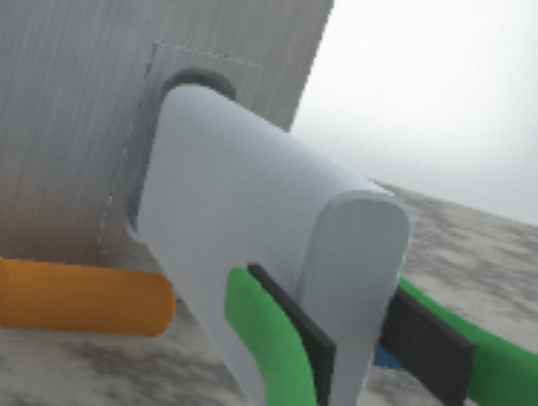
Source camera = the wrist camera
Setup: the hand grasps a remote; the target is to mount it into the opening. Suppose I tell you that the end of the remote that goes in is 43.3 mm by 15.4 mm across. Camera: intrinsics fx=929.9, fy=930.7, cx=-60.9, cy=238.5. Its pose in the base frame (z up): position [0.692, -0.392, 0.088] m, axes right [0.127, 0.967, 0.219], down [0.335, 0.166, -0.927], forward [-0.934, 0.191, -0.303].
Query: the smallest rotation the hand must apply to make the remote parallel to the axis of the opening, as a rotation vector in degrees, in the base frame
[0, 0, 5]
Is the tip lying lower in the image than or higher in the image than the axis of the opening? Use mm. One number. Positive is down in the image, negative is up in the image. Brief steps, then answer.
Tip at [176, 166], opening at [178, 160]
Gap along the axis ≈ 8.4 mm
Pushed straight in, it lands at [166, 158]
Its miss has a component of 2.9 px up in the image
Scale that way ≈ 3.59 px/mm
Offset = 2.9 / 3.59 = 0.8 mm
So: -0.8
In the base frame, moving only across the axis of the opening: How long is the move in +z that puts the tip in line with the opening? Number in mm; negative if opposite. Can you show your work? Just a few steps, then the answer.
Move right ≈ 3.4 mm, along [0.04, 0.97, 0.22]
Move down in the image ≈ 0.8 mm, along [0.01, 0.22, -0.98]
z: 3.4 × 0.22 + 0.8 × -0.98 = 0.0 mm
So: 0.0
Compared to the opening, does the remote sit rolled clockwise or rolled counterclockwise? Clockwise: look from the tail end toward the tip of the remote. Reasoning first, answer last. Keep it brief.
Across its tip, its midline runs from [159, 239] to [194, 88]
Matched to the opening, that would run from [154, 238] to [200, 89]
So it's rolled about 4° counterclockwise
So: counterclockwise
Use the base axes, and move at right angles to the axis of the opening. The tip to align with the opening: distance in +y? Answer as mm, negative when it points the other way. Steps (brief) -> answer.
Move right ≈ 3.4 mm, along [0.04, 0.97, 0.22]
Move down in the image ≈ 0.8 mm, along [0.01, 0.22, -0.98]
y: 3.4 × 0.97 + 0.8 × 0.22 = 3.5 mm
So: 3.5
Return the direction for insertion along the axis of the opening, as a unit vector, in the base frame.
[-1.00, 0.04, 0.00]
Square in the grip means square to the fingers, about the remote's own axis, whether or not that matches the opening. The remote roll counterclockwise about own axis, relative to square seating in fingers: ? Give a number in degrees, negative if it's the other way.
-8
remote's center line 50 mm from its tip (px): [234, 222]
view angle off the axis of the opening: 24 degrees
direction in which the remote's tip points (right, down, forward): [0.00, -0.31, 0.95]
